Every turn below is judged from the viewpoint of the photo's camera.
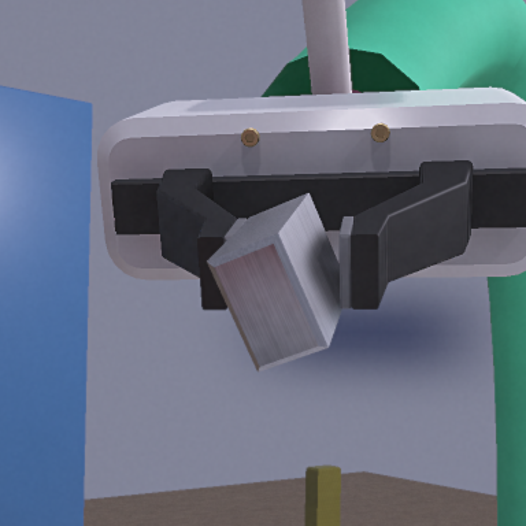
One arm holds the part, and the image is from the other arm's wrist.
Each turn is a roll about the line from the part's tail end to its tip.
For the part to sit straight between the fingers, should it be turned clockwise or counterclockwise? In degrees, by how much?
22° clockwise
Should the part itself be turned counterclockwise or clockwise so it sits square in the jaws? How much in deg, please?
22° clockwise
